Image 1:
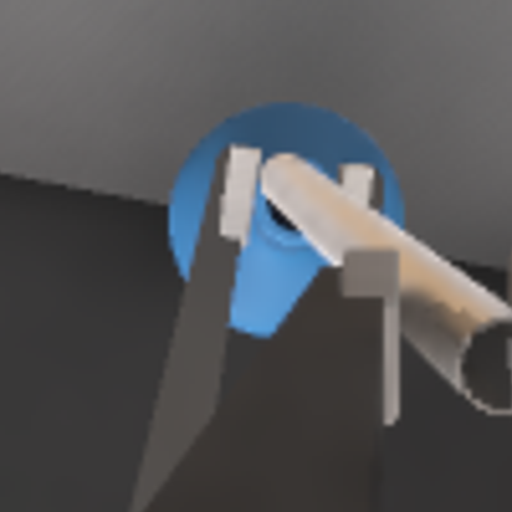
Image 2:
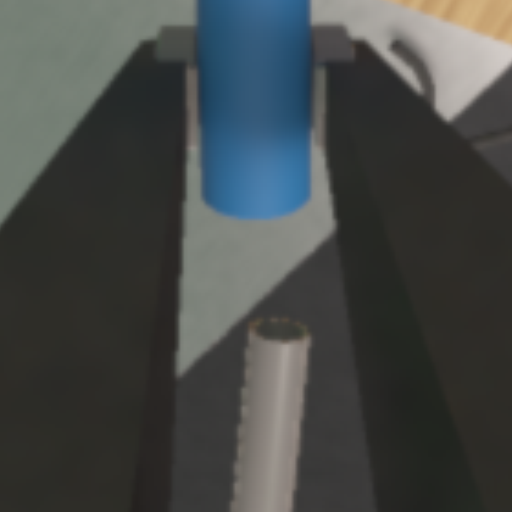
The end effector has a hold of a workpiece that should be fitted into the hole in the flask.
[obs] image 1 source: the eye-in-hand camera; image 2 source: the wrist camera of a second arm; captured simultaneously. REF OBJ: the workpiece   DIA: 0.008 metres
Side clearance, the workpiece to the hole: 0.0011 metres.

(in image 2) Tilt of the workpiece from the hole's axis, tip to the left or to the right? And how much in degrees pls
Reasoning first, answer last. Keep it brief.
Tip at (279, 330)
20 mm back along its center line: (265, 471)
If it were straight, that would be at (280, 457)
The difference has a component of 15.2 px to the left
At about 7.34 px/mm, that's 15.2 / 7.34 = 2.1 mm
Its rear end leans asin(2.1 / 20) = 6° that way, so its tip points to the right
Answer: right, 6°
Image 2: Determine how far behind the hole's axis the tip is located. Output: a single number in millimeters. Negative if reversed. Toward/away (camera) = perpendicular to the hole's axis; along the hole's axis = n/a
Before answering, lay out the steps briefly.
Tip at (279, 330), hole at (256, 195)
Gap along the axis ≈ 20.7 mm
Pushed straight in, it lands at (278, 189)
Its miss has a component of 5.6 px away from the viewer
Scale that way ≈ 3.55 px/mm
Offset = 5.6 / 3.55 = 1.6 mm
Answer: 1.6
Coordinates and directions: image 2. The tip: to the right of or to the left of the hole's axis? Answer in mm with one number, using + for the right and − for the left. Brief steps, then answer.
Tip at (279, 330), hole at (256, 195)
Gap along the axis ≈ 20.7 mm
Pushed straight in, it lands at (278, 189)
Its miss has a component of 22.4 px to the right
Scale that way ≈ 7.82 px/mm
Offset = 22.4 / 7.82 = 2.9 mm
Answer: 2.9
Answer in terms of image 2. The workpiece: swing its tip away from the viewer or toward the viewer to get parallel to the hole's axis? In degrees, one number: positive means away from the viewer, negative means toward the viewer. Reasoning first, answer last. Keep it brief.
Tip at (279, 330)
20 mm back along its center line: (265, 471)
If it were straight, that would be at (280, 457)
The difference has a component of 15.9 px toward the viewer
At about 4.69 px/mm, that's 15.9 / 4.69 = 3.4 mm
Its rear end leans asin(3.4 / 20) = 10° that way, so its tip points away from the viewer
Answer: -10
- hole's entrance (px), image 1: (297, 201)
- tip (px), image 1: (285, 179)
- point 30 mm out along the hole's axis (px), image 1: (306, 187)
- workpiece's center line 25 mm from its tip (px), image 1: (306, 197)
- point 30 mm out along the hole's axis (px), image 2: (258, 397)
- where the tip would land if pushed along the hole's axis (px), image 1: (281, 190)
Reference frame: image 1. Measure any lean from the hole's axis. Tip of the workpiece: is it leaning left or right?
Left.
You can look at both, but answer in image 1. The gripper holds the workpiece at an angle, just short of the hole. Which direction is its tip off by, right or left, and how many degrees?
Left, 5 degrees
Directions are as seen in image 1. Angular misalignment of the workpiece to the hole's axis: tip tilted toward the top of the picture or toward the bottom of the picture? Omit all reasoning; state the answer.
up
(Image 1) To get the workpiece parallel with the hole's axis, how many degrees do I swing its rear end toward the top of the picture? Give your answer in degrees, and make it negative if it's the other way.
10
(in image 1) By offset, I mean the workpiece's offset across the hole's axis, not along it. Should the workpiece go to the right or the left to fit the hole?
It should go to the right.
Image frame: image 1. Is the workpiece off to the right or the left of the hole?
It's off to the left.
